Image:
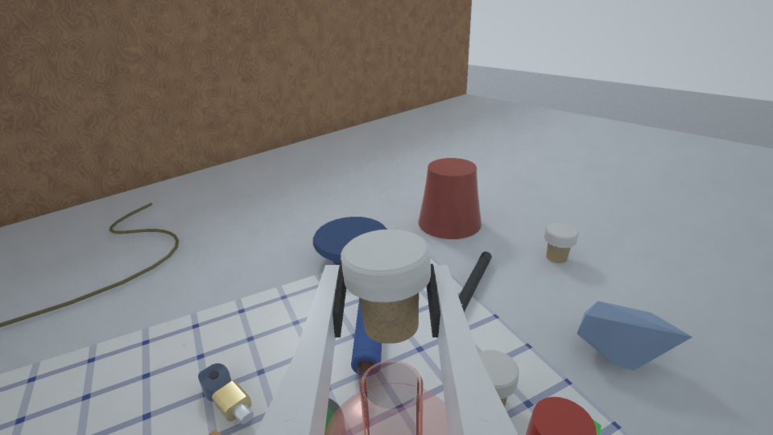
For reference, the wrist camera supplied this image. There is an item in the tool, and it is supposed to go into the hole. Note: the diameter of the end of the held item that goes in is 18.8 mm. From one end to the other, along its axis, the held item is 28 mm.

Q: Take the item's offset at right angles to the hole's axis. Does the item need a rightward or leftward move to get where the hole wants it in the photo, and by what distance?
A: Leftward, 0.8 mm
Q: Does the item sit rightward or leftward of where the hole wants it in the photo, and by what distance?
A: Rightward, 0.8 mm
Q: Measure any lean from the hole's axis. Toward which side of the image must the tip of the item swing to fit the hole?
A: Left
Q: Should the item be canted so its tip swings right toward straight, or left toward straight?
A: Left
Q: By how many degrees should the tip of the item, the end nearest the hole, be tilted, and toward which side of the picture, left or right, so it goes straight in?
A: 2.2° to the left
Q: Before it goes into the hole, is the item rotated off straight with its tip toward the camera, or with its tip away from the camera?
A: It's rotated with its tip toward the camera.
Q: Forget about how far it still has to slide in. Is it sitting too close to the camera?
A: No
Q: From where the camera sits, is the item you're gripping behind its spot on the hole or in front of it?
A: Behind
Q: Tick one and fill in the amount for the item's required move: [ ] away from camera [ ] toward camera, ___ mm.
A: Toward camera, 1.9 mm
